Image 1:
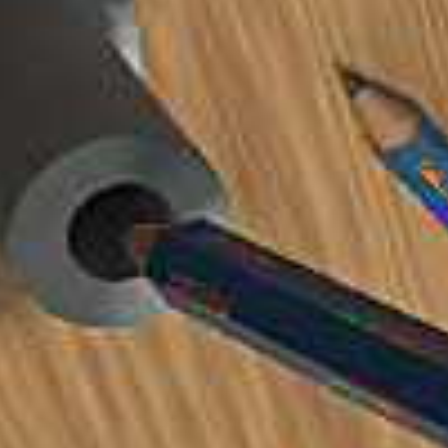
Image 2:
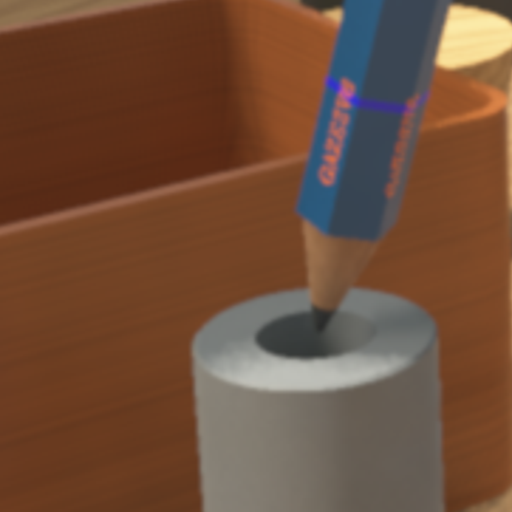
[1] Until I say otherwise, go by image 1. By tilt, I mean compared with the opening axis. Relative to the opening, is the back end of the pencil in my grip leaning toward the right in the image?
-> Yes
